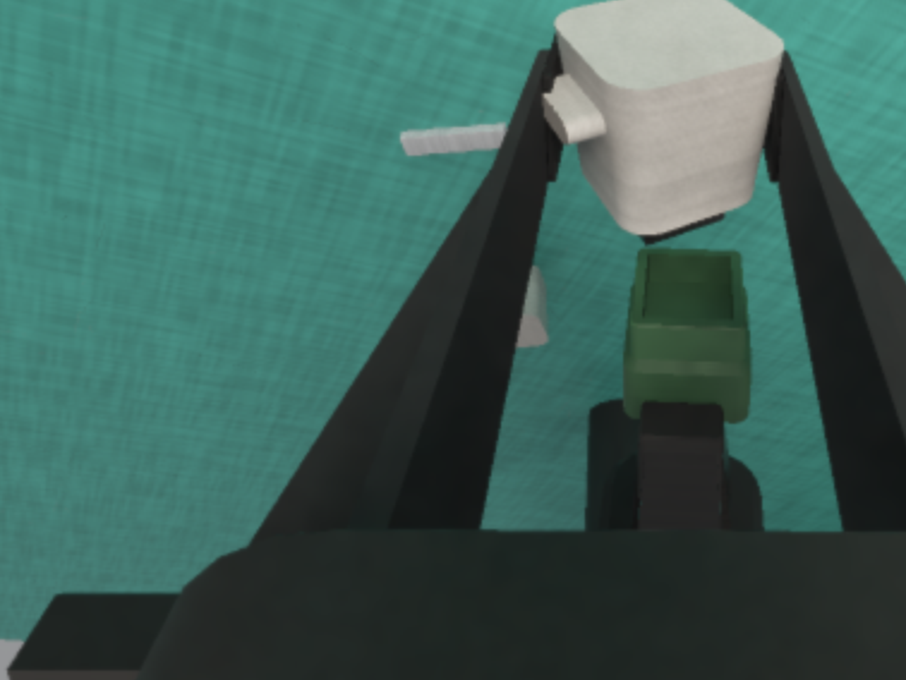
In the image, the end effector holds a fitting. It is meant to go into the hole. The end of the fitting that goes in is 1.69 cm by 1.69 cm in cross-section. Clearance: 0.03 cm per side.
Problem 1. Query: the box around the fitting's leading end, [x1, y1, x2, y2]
[610, 175, 721, 246]
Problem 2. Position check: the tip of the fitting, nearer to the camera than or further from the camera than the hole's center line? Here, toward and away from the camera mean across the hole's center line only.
Further
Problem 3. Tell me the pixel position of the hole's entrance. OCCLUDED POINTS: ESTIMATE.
[688, 285]
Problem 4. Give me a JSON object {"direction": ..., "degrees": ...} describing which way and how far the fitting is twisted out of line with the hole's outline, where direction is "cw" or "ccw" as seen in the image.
{"direction": "ccw", "degrees": 29.7}
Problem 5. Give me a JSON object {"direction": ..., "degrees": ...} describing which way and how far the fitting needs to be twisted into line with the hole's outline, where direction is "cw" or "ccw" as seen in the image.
{"direction": "cw", "degrees": 29.7}
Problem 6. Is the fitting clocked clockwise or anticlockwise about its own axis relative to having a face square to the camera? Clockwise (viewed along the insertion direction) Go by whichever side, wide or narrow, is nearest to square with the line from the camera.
Anticlockwise
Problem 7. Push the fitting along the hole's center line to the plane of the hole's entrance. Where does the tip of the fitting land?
[664, 275]
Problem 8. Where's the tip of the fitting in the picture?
[665, 208]
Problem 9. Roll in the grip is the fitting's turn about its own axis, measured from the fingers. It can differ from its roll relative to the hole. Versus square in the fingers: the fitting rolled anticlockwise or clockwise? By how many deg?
Anticlockwise, 27.3 deg
